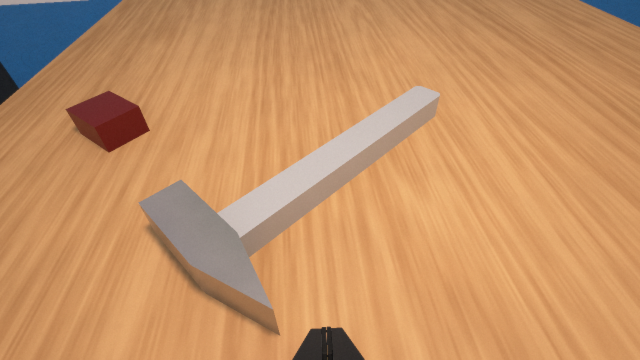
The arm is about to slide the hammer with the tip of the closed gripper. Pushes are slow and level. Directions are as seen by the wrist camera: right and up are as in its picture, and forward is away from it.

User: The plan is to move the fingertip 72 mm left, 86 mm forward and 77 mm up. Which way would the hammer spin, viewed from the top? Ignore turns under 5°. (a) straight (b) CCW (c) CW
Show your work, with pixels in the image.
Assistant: The push goes from [326, 336] to [229, 181].
In the image, it goes mostly up.
The center of mass is at [225, 231].
The push's line passes right of the center of mass.
Pushing up, right of the center of mass, turns it counterclockwise.
Answer: b
